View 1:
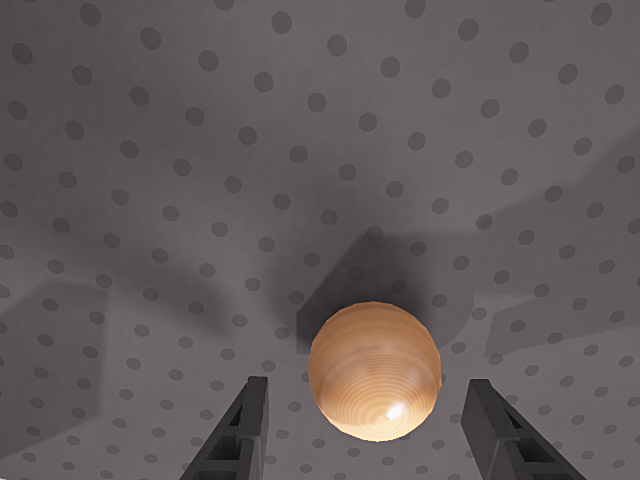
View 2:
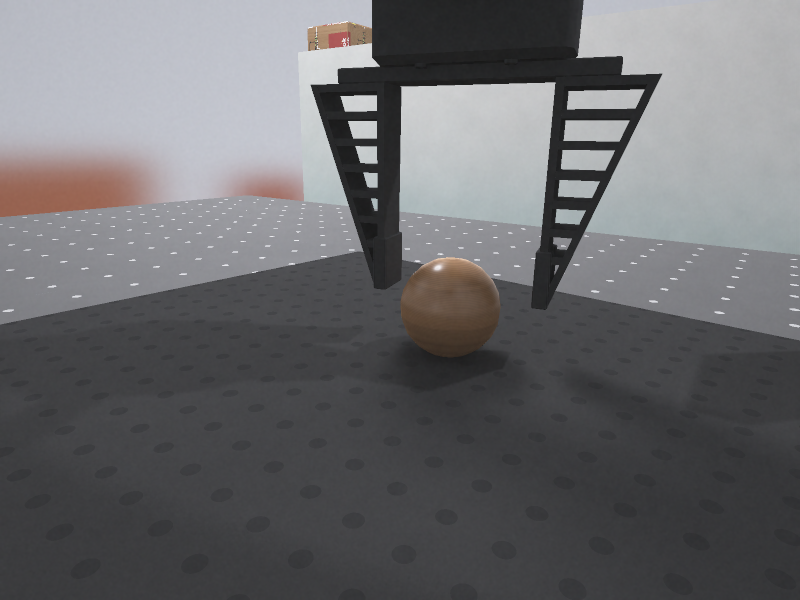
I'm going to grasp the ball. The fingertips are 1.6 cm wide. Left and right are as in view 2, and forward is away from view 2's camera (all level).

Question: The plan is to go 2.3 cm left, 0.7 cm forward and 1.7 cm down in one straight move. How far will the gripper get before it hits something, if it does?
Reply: About 1.6 cm
